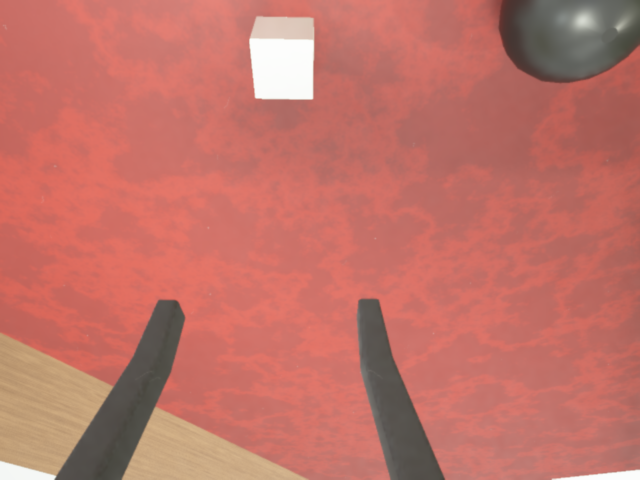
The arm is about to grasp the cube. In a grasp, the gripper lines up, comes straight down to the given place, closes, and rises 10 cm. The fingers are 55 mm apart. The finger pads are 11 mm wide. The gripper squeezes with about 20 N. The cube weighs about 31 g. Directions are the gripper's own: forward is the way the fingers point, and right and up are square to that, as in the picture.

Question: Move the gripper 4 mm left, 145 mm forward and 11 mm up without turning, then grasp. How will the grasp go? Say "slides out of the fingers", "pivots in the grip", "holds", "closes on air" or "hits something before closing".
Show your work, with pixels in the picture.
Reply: Open fingertips: [232, 70] and [335, 69]
Their height above the table: 36 mm
Way in: clear.
Between the pads: nothing. They close 3 mm short of it.
Answer: closes on air

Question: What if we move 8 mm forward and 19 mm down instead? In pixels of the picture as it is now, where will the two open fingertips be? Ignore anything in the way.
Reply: [200, 320] and [352, 319]

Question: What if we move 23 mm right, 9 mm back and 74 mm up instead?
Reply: [196, 107] and [527, 105]

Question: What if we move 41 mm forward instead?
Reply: [207, 218] and [350, 217]

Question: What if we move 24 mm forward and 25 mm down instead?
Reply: [212, 294] and [349, 293]
